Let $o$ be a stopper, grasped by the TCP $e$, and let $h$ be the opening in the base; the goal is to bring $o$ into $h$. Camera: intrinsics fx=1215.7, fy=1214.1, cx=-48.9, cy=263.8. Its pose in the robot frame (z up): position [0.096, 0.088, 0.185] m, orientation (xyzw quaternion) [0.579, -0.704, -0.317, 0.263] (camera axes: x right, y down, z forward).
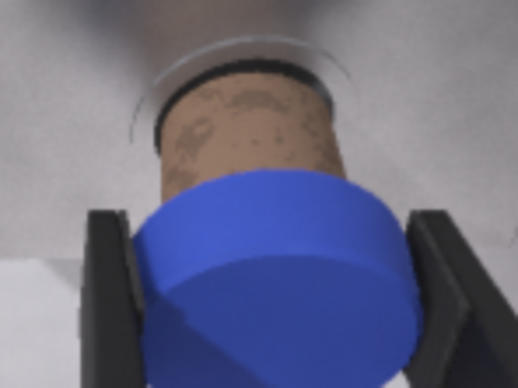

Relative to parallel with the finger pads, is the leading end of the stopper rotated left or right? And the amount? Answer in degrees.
Right, 3.9°

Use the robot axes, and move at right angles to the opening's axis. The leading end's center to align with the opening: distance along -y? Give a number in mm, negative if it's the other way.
0.1

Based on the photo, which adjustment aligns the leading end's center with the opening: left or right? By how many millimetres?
Right, 0.1 mm

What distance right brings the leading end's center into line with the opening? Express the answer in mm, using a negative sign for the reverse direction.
0.1

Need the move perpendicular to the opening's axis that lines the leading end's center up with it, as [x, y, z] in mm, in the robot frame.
[0.0, -0.1, 0.0]

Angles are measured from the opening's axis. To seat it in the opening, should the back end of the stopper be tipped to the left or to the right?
right

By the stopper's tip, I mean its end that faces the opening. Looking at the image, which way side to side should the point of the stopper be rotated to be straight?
Left

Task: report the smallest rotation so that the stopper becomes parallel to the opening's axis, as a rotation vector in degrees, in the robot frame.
[4, -1, 0]

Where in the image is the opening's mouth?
(243, 128)

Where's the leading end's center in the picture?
(244, 137)

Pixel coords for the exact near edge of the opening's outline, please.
(227, 62)

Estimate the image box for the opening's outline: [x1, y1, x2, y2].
[153, 58, 334, 190]

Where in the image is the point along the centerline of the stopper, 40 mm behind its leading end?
(271, 341)

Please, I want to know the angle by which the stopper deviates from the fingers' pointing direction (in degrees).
12.2°

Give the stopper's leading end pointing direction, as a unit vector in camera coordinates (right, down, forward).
[0.07, -0.75, 0.66]

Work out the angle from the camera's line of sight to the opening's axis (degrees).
44.1°

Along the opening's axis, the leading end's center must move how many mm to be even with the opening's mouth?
2.1 mm

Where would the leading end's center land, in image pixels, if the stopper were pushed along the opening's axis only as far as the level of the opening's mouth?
(242, 128)
